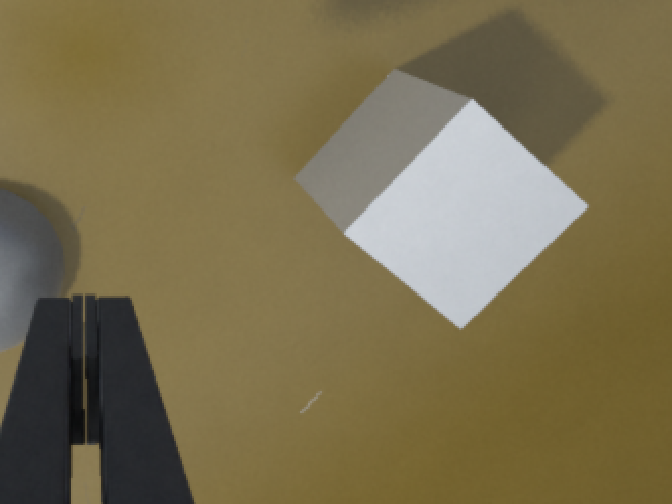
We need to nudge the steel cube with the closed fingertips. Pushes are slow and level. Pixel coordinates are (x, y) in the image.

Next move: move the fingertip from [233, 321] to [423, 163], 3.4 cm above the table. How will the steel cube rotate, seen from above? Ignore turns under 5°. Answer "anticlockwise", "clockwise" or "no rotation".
clockwise
